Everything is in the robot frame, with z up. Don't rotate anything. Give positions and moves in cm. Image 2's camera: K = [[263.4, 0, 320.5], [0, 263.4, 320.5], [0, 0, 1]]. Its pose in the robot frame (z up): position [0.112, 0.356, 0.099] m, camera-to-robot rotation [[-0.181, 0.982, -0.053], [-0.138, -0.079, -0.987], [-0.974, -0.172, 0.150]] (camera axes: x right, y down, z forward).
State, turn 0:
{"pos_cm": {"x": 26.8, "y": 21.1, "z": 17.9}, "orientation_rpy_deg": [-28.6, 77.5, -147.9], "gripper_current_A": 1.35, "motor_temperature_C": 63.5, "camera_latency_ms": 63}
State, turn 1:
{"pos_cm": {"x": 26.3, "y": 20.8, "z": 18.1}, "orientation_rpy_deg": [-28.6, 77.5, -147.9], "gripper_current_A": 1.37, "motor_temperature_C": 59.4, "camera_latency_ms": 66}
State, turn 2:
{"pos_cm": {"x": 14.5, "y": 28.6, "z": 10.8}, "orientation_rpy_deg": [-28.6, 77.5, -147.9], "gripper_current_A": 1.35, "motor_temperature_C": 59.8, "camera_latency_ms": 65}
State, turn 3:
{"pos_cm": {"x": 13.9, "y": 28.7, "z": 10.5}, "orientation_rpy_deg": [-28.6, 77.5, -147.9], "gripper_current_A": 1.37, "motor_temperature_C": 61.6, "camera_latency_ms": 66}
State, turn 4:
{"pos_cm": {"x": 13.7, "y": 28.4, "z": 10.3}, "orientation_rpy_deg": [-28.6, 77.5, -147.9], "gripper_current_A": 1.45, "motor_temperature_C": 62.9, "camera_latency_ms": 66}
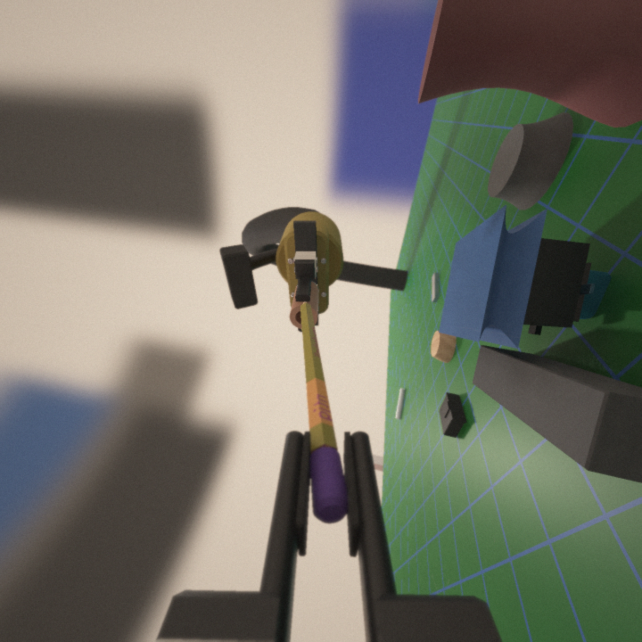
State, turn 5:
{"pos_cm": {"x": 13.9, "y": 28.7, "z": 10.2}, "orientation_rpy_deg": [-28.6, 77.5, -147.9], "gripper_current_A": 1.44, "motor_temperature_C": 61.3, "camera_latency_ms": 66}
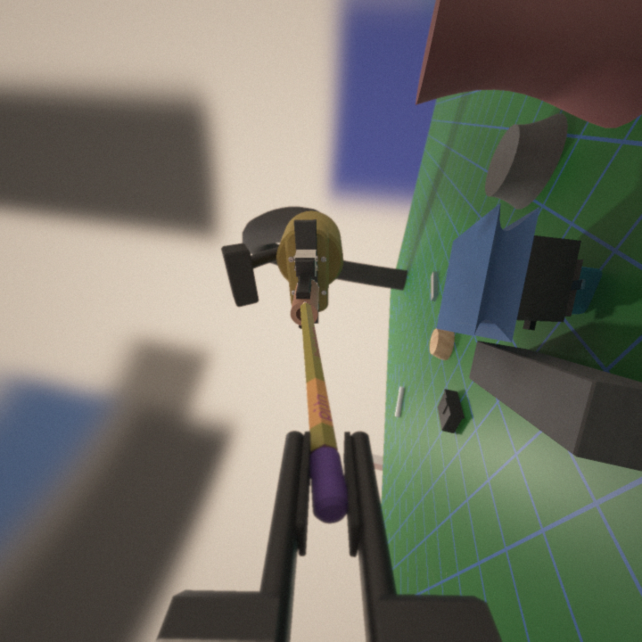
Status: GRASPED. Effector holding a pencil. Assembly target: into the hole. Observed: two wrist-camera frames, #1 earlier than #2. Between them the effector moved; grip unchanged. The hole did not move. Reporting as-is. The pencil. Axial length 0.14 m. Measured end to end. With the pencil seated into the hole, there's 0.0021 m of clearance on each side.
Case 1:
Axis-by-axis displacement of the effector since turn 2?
{"x": -0.6, "y": 0.1, "z": -0.6}
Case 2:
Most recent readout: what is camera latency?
66 ms
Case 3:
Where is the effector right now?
{"x": 13.9, "y": 28.7, "z": 10.2}
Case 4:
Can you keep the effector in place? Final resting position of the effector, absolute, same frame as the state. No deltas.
{"x": 13.9, "y": 28.7, "z": 10.2}
